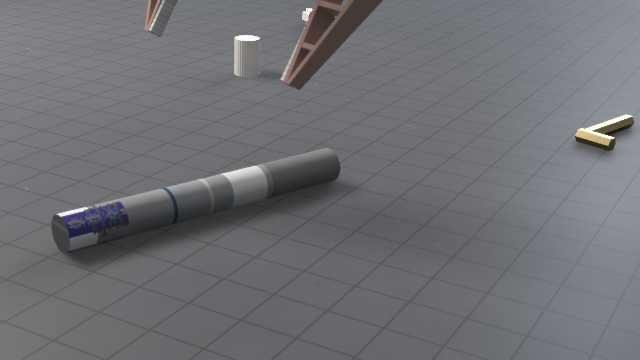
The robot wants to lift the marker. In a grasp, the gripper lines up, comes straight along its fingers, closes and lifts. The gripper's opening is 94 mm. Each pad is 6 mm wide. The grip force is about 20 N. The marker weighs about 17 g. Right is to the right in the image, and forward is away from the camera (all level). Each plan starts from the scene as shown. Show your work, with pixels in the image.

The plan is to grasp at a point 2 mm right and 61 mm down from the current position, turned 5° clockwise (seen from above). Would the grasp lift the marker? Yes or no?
Open fingertips: (169, 162) and (276, 234)
Their height above the table: 10 mm
Way in: clear.
The fingers overlap it by 8 mm from their tips.
Width at the pads: 15 mm
Once gripped, the pads press on it about 10° from head-on.
Weight: about 17 g
Center of mass: (209, 195)
The pads can hold that.
Answer: Yes

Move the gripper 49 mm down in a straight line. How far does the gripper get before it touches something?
Path of the gripper's tip: (214, 57) to (214, 169)
Height above the table: 72 mm to 22 mm
Nothing is in the way.
Answer: All the way

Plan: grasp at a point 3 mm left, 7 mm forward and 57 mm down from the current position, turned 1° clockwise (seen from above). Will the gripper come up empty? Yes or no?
Open fingertips: (156, 149) and (272, 216)
Their height above the table: 14 mm
Way in: clear.
The fingers overlap it by 4 mm from their tips.
They meet a corner or a slope.
That's too steep for friction to hold.
Answer: Yes
